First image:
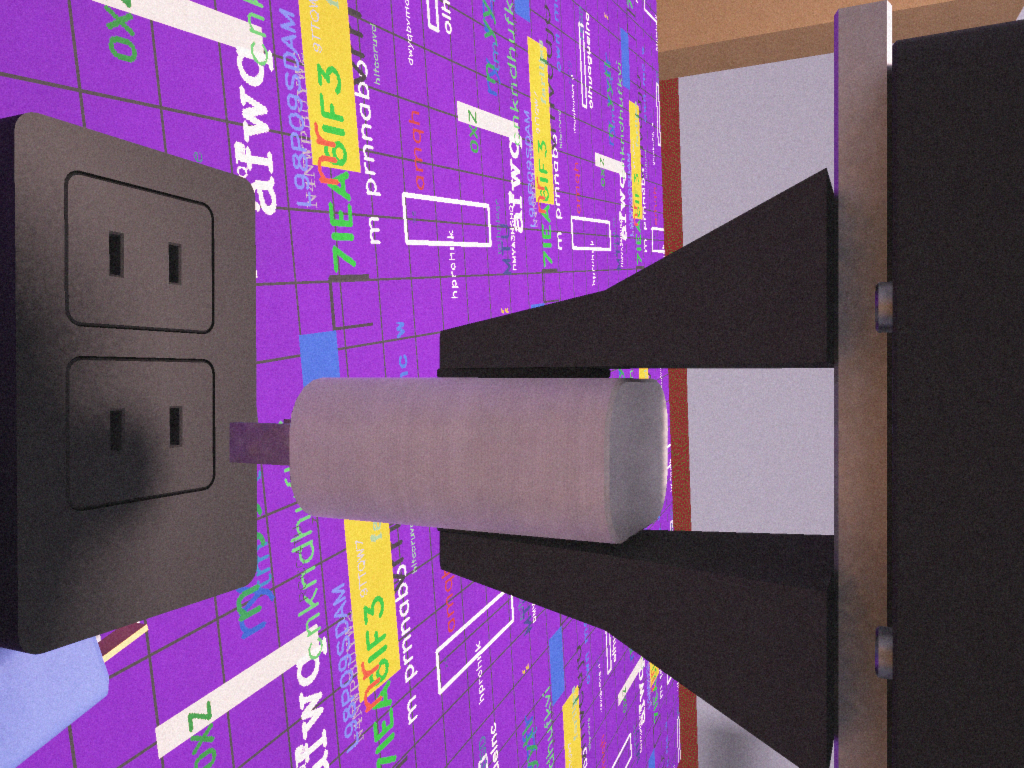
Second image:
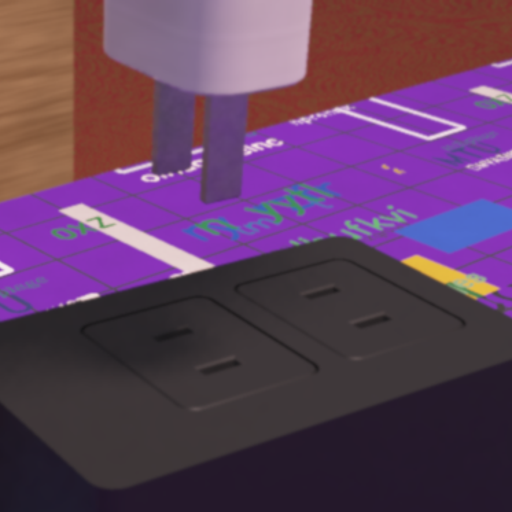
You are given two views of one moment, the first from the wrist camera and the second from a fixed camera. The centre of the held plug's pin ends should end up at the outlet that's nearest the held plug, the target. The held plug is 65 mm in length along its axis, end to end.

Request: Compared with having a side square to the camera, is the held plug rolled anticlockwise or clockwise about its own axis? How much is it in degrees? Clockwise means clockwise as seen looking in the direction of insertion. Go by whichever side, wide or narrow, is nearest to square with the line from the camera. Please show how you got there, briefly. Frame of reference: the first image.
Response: Across its tip, its midline runs from [259, 458] to [259, 420]
Square to the camera, that would run from [257, 458] to [260, 420]
So it's rolled about 5° anticlockwise
Answer: 5 degrees anticlockwise
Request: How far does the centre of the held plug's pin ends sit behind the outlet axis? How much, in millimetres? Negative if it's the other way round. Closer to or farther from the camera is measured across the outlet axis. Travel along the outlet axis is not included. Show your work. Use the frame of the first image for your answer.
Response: The first image: tip at [259, 439], outlet at [148, 428]
The second image: tip at [195, 185], outlet at [196, 348]
Let g be the gap along the axis, d the offset away from the first image's camera, and s the offset downward in the first image
s ≈ 1.1 mm
In the first image it looks 16.9 mm out along the axis: 0.65 g + 0.76 d = 16.9
In the second image it looks 24.0 mm out along the axis: 0.89 g - 0.39 d - 0.24 s = 24.0
Solving: g = 26.9 mm, d = -0.8 mm
Answer: -0.8
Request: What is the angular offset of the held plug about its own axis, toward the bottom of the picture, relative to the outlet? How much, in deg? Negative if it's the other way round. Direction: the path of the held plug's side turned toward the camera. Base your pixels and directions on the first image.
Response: -1
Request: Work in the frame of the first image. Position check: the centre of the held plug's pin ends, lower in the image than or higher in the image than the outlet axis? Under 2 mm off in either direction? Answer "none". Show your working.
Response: Tip at [259, 439], outlet at [148, 428]
Gap along the axis ≈ 27.0 mm
Pushed straight in, it lands at [143, 434]
Its miss has a component of 6.2 px toward the bottom of the picture
Scale that way ≈ 5.54 px/mm
Offset = 6.2 / 5.54 = 1.1 mm
Answer: none
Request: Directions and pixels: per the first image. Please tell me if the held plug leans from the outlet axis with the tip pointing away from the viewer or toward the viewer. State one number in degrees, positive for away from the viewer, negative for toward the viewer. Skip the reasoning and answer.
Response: -1
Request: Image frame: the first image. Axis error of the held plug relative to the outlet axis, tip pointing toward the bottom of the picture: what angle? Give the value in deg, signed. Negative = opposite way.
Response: 0
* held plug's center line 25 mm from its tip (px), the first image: [386, 444]
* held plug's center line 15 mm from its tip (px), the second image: [200, 87]
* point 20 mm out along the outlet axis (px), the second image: [202, 230]
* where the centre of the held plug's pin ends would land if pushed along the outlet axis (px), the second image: [187, 347]
